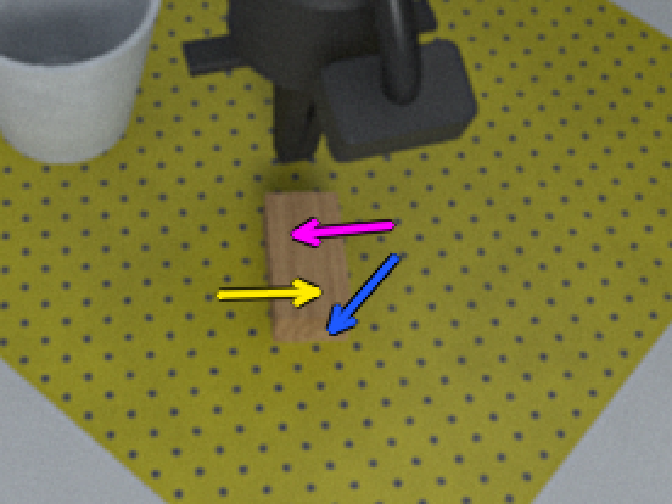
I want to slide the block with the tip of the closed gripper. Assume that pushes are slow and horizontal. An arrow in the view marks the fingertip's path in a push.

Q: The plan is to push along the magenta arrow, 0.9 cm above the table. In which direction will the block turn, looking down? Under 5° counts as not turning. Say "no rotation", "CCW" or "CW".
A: CCW
